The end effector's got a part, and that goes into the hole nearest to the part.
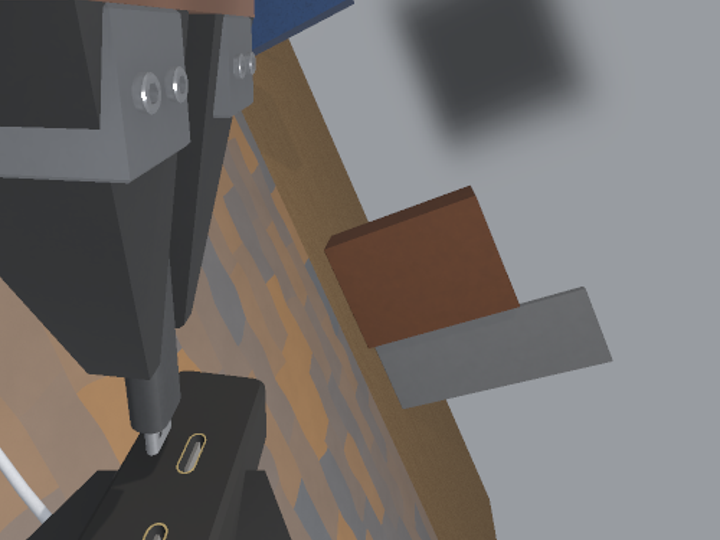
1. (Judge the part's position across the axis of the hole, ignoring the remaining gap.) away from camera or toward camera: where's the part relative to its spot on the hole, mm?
away from camera, 2.8 mm
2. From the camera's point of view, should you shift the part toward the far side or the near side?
The near side
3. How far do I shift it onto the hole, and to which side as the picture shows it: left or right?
5.9 mm to the right
